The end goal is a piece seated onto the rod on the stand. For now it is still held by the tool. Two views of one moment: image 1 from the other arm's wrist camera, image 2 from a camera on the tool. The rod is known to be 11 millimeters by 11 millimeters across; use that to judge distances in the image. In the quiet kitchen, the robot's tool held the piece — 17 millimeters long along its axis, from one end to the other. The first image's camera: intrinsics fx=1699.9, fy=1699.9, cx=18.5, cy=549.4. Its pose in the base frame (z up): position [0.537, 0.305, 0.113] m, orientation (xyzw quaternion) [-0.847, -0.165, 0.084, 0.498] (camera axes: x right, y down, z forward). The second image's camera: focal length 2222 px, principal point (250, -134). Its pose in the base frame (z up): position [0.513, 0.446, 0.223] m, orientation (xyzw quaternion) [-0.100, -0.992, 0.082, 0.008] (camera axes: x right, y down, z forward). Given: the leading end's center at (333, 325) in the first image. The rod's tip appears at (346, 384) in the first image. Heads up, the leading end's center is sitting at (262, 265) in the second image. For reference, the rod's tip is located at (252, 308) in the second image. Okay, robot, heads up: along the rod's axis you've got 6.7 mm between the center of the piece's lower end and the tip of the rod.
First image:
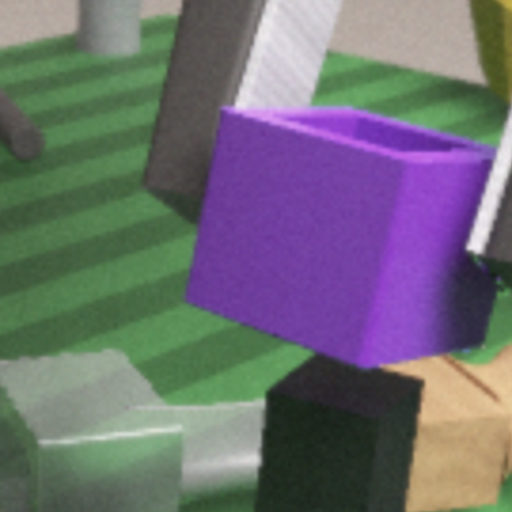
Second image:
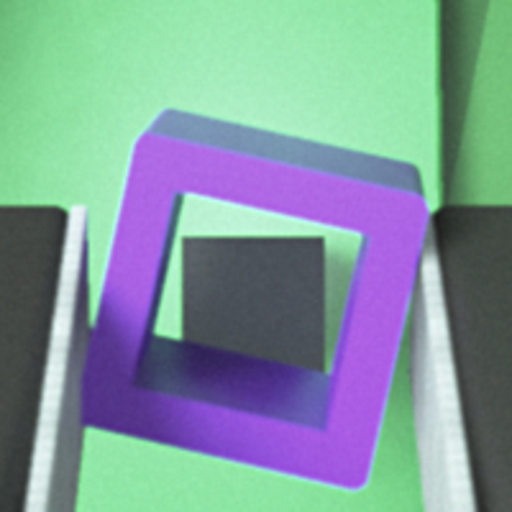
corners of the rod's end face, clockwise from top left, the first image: (266, 389), (316, 351), (425, 378), (379, 419)
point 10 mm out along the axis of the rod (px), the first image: (359, 281)
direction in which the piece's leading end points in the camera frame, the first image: [-0.15, 0.91, 0.39]
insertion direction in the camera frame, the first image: [-0.02, 0.87, 0.49]
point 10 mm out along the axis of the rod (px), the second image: (252, 312)
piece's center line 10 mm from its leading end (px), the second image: (255, 291)
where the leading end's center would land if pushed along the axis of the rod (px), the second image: (261, 264)
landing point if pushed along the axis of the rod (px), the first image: (325, 394)

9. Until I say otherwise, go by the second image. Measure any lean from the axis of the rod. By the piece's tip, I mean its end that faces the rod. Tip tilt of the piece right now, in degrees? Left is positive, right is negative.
-2.8°

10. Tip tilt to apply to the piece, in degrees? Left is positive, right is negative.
+2.8°

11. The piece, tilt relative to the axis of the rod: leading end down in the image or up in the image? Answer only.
up

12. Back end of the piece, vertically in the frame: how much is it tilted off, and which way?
9.3°, down

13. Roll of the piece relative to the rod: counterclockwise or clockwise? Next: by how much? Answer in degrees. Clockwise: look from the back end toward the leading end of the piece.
12.8° clockwise

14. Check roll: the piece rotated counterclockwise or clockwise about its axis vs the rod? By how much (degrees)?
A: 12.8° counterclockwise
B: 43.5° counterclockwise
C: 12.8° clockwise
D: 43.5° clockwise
C

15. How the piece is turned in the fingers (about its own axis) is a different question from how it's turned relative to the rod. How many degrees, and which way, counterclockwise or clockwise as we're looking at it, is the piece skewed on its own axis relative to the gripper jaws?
12.6 degrees clockwise

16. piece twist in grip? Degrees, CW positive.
+12.6°

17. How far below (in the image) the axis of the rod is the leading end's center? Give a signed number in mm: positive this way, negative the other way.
-3

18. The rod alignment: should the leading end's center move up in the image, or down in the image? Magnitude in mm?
3 mm down
